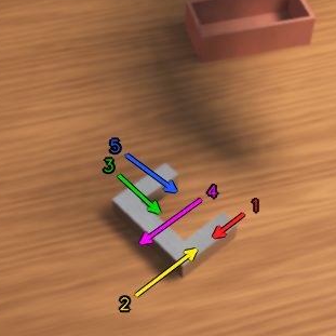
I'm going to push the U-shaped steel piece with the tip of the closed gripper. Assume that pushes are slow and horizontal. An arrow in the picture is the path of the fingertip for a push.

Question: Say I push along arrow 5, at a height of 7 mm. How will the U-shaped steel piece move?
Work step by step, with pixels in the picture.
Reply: The push goes from (127, 155) to (174, 190).
In the picture, it goes mostly right.
The center of mass is at (167, 222).
The push's line passes above the center of mass.
Pushing right, above the center of mass, turns it clockwise.
Answer: It slides, and turns clockwise by about 30° (seen from above).
